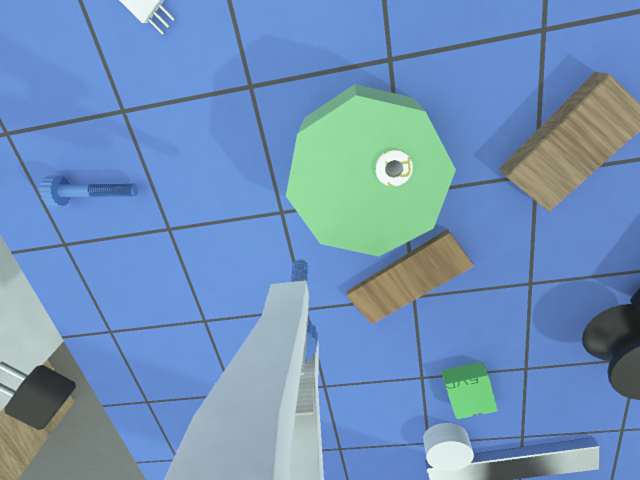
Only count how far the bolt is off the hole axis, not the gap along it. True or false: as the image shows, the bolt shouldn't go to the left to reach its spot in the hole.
True

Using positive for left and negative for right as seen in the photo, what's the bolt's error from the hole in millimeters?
+34.3 mm

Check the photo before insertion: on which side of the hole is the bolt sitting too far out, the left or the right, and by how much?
The left, 34.3 mm

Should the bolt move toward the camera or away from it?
toward

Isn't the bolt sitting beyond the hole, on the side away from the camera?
Yes

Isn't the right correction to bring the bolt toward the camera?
Yes
